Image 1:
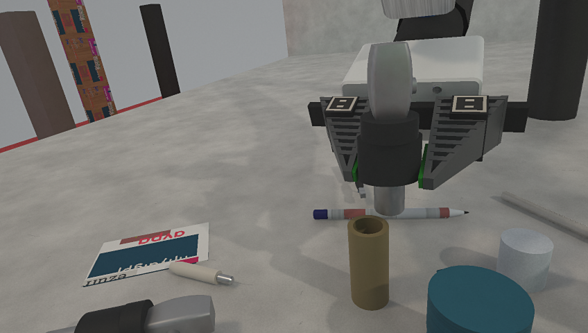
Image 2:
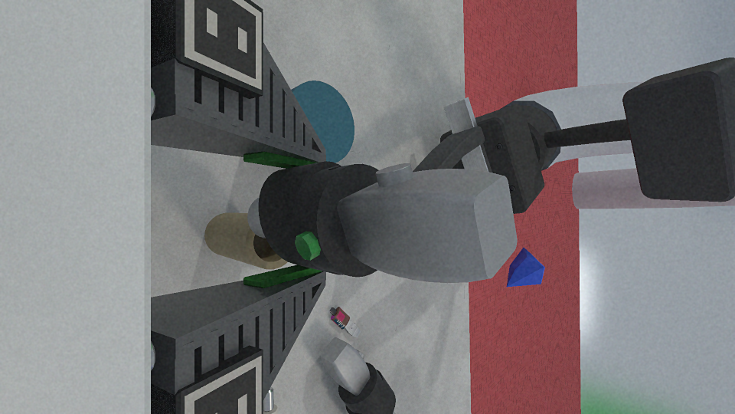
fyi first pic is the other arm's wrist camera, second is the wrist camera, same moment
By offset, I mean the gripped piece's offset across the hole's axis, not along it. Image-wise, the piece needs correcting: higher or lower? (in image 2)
Lower
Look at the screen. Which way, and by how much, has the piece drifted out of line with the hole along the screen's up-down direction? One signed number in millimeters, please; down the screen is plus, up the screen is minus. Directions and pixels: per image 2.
-9.0 mm
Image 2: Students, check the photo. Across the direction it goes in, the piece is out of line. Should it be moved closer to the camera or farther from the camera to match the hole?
Farther
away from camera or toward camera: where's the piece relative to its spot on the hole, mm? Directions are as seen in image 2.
toward camera, 7.5 mm
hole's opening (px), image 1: [367, 225]
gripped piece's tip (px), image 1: [389, 208]
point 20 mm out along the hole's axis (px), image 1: [366, 192]
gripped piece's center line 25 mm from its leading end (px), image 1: [389, 164]
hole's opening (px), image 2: [273, 241]
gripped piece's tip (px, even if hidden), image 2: [268, 216]
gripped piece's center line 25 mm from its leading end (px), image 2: [306, 218]
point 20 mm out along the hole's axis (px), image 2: [300, 245]
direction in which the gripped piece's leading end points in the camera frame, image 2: [-0.69, 0.00, 0.72]
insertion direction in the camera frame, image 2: [-0.69, 0.00, 0.72]
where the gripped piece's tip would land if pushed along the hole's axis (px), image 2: [257, 216]
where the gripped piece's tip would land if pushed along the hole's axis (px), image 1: [389, 222]
